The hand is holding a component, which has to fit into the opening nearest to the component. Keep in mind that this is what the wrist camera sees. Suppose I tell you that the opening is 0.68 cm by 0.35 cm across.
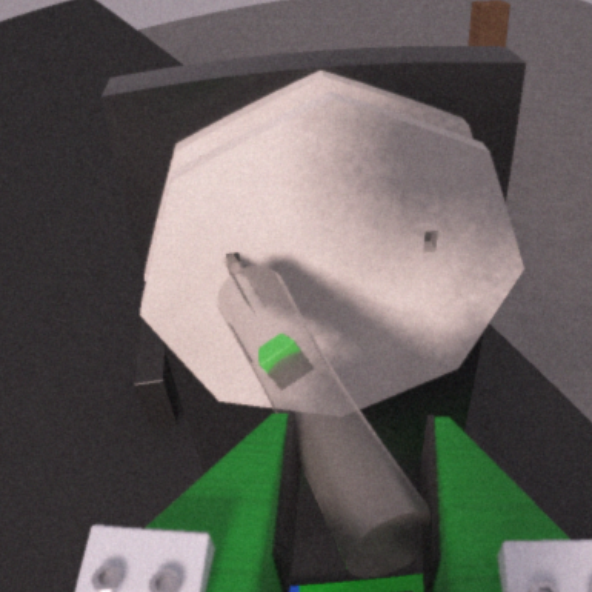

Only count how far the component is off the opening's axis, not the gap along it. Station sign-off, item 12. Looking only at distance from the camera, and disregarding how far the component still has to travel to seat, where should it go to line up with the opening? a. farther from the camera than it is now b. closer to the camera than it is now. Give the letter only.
a
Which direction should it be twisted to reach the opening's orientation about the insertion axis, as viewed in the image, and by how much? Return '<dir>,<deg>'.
clockwise,23
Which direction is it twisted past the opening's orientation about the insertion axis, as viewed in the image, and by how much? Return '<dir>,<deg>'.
counterclockwise,23
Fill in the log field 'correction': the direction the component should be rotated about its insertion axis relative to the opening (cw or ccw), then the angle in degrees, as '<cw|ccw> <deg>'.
cw 23
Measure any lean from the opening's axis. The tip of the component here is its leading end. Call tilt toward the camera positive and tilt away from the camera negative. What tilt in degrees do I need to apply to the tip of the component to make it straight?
+3°
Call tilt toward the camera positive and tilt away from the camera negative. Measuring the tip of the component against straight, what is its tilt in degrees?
-3°
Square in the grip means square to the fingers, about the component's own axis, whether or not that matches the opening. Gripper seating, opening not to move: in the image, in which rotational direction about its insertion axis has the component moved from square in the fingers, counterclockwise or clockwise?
Counterclockwise
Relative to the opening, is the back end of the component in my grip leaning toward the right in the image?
Yes
